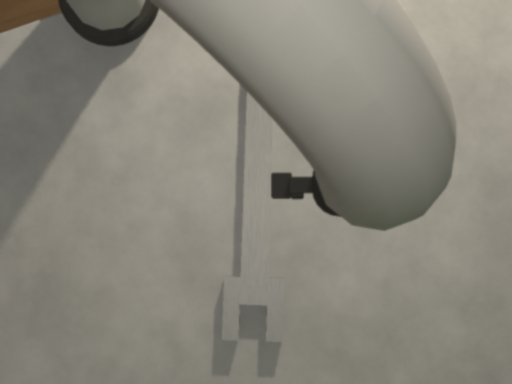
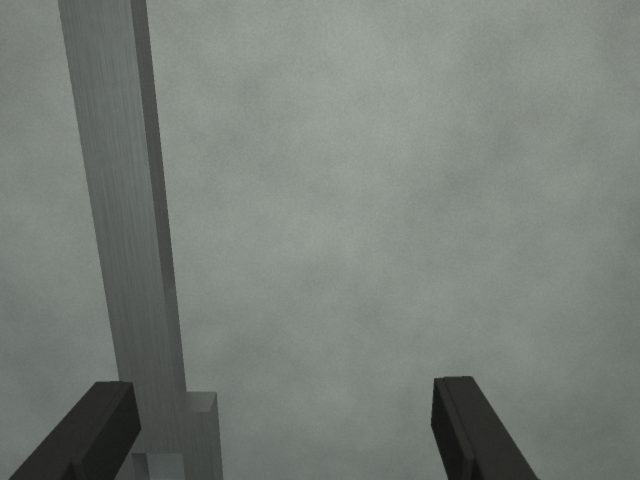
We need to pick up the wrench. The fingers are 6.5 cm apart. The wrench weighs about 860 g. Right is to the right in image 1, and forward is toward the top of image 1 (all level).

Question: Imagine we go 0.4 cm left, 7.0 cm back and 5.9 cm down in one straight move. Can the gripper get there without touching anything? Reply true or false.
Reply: true
